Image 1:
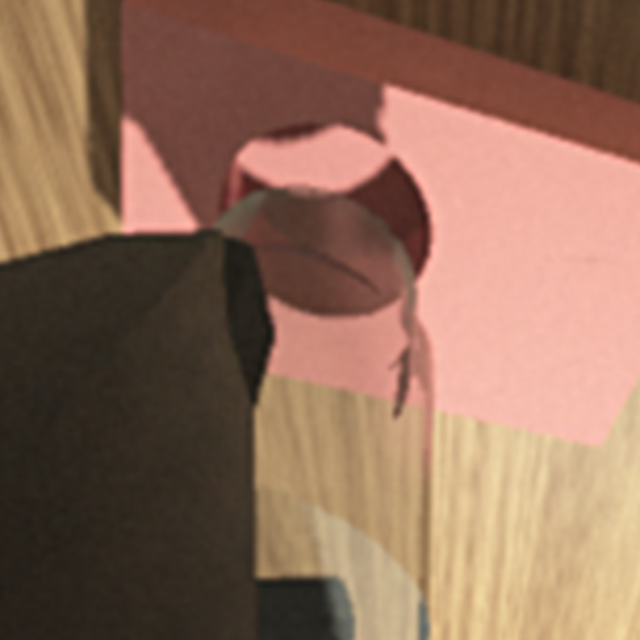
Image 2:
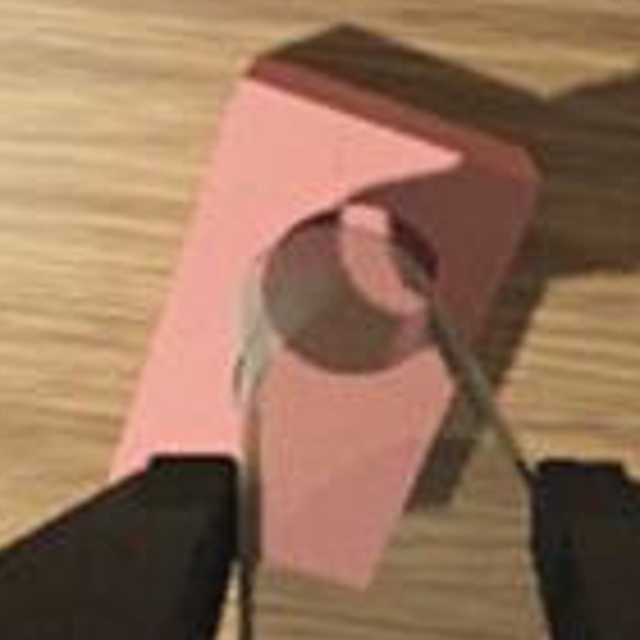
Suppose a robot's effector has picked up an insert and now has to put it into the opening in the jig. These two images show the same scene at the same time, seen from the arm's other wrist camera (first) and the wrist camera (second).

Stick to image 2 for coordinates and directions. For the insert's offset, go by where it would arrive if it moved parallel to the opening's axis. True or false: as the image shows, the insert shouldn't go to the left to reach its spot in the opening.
True
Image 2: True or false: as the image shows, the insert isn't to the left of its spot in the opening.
False
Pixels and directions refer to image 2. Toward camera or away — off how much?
1.1 mm toward the camera.
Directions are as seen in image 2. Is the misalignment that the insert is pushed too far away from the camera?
No
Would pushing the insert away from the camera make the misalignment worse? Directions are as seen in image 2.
No
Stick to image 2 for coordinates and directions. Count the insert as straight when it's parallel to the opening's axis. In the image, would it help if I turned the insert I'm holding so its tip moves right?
Yes
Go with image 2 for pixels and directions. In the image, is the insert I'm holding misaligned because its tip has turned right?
No
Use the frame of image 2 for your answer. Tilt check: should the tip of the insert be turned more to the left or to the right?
right
